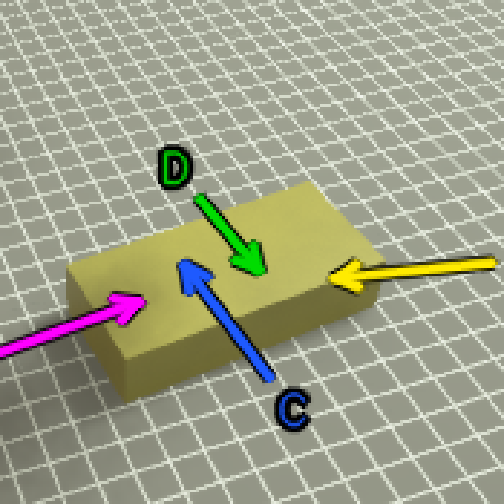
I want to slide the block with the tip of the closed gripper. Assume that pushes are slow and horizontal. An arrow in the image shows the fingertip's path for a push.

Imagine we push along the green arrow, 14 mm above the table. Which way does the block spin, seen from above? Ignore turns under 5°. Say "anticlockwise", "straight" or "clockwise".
clockwise
